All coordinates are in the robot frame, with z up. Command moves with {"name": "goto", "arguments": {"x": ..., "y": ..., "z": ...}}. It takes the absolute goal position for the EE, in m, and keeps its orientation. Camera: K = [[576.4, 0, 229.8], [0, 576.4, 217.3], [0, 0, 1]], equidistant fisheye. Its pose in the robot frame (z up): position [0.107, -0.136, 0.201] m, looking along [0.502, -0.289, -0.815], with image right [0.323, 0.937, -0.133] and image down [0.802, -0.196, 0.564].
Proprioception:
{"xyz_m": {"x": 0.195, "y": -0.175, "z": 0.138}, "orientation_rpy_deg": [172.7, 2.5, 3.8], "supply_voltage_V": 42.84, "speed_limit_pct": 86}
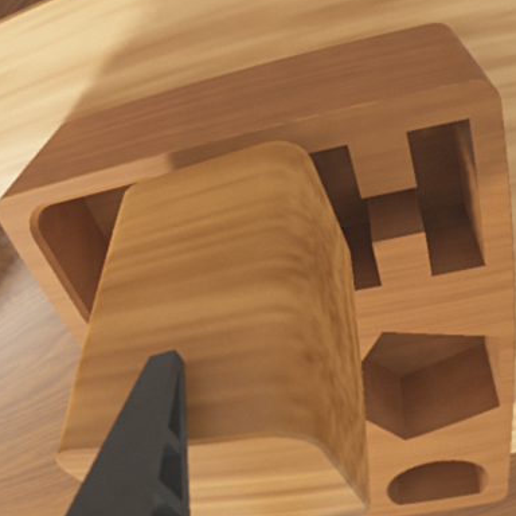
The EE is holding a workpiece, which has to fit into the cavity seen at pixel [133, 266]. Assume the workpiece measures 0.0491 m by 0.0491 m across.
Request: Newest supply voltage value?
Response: 42.84 V
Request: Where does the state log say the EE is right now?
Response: {"x": 0.195, "y": -0.175, "z": 0.138}
